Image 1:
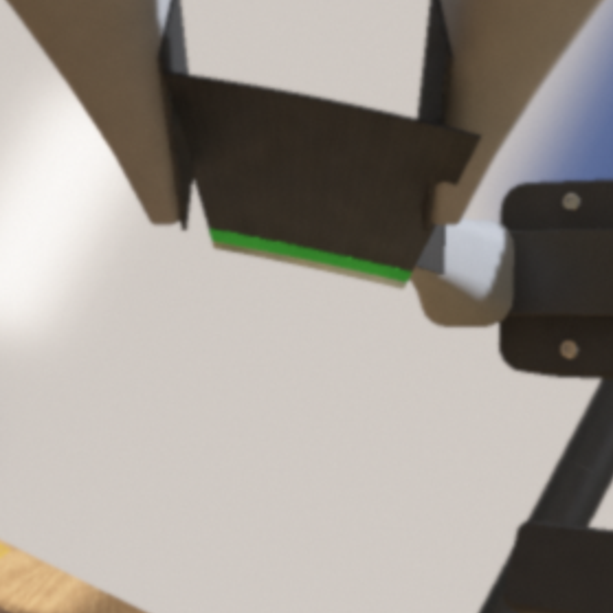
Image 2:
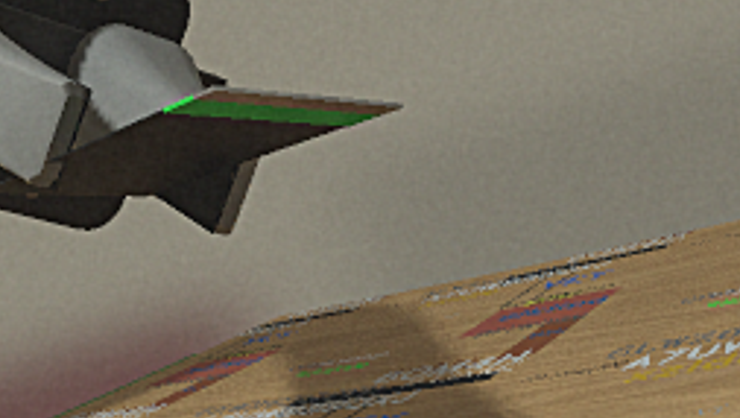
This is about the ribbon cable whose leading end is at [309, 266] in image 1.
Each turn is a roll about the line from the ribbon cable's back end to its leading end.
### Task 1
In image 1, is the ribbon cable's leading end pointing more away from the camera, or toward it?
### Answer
Away
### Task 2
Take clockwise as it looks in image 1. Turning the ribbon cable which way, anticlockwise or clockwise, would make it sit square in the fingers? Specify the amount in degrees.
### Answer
Anticlockwise, 13 degrees
